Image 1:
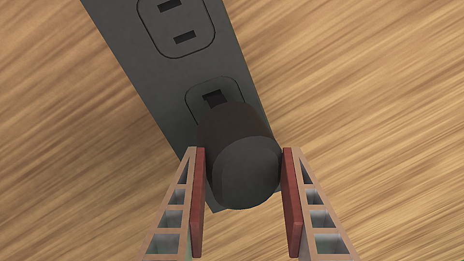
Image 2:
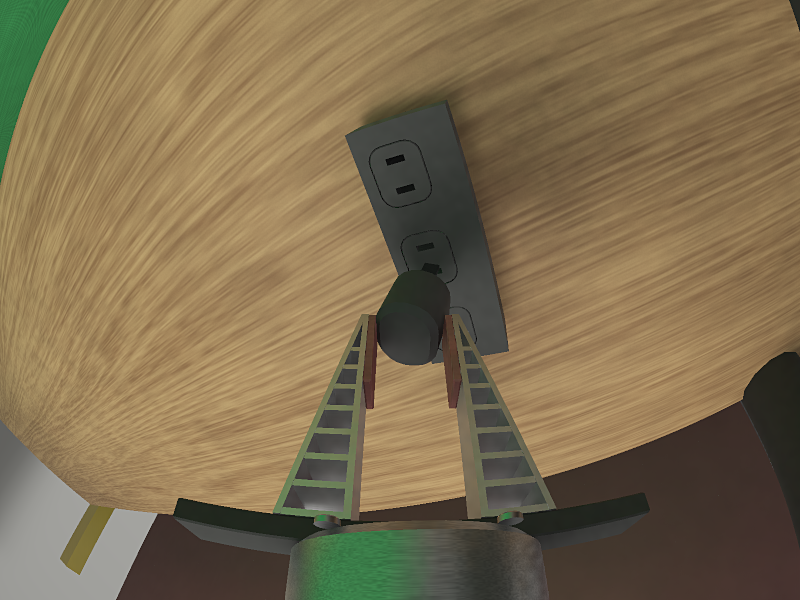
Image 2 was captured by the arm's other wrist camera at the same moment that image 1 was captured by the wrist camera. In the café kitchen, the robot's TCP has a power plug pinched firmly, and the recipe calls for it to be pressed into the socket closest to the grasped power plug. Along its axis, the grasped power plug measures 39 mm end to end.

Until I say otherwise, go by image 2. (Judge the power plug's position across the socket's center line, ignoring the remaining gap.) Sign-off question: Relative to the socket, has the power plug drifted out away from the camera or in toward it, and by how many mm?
Out away from the camera, 4 mm
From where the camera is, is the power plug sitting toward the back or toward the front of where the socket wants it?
back
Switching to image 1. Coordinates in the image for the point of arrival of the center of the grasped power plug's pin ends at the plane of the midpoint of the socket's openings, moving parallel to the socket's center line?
(212, 98)
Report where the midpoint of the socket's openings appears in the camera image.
(217, 106)
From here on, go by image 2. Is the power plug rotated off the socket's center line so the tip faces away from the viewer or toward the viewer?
Toward
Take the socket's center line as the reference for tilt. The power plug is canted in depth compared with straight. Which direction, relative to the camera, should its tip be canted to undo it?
Away from the camera
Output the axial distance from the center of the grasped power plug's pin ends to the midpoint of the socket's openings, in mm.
8 mm
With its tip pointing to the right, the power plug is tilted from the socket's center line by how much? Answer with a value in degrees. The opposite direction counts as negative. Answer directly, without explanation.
9
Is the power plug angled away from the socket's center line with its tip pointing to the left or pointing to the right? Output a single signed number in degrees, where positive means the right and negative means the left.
9
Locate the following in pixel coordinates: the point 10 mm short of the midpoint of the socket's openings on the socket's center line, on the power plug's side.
(427, 271)
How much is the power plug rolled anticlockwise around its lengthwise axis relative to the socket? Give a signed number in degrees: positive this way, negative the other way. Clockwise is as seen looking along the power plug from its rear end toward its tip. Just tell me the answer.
-19
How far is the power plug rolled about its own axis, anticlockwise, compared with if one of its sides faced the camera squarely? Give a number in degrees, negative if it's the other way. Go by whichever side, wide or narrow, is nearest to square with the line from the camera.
17
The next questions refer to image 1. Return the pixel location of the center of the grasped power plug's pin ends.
(215, 111)
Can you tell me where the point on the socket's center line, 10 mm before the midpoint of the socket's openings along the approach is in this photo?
(220, 122)
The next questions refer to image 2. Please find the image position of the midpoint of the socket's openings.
(429, 259)
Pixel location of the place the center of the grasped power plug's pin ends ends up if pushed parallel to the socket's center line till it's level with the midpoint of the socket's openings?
(433, 268)
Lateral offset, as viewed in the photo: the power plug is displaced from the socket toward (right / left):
Right
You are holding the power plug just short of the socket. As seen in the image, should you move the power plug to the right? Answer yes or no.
No
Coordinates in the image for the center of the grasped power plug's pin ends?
(431, 277)
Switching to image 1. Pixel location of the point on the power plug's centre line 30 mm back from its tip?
(240, 160)
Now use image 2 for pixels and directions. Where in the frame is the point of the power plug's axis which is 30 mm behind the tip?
(412, 323)
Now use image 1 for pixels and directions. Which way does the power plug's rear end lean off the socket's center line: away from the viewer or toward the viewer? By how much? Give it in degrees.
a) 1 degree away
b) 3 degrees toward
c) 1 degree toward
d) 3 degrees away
b
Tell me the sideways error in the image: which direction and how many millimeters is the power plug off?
Left, 1 mm
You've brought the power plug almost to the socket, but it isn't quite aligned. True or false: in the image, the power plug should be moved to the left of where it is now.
False
